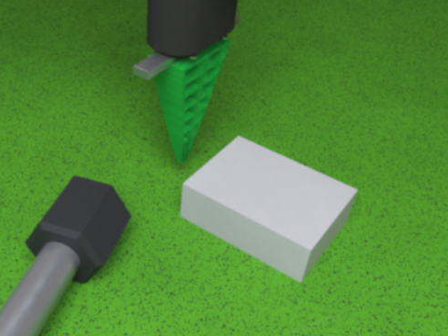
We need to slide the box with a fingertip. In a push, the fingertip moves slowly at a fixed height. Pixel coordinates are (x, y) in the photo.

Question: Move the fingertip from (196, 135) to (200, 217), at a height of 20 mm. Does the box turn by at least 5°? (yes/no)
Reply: yes
